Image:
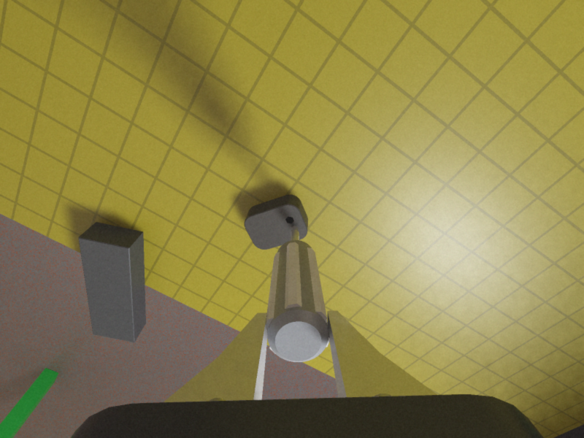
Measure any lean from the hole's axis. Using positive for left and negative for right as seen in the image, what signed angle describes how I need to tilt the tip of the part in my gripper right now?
-2°
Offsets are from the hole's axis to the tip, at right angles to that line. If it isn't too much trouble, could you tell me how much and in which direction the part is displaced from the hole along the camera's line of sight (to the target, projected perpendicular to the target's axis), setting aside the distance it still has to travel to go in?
6.0 mm away from the camera
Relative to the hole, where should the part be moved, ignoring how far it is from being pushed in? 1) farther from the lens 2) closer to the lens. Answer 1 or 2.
2
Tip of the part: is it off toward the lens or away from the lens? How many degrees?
Away from the lens, 14°
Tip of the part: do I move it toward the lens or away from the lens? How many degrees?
Toward the lens, 14°
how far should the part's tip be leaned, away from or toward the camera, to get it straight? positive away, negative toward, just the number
-14°
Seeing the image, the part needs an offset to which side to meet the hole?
The left
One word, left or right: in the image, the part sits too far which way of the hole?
right
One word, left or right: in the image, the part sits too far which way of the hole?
right
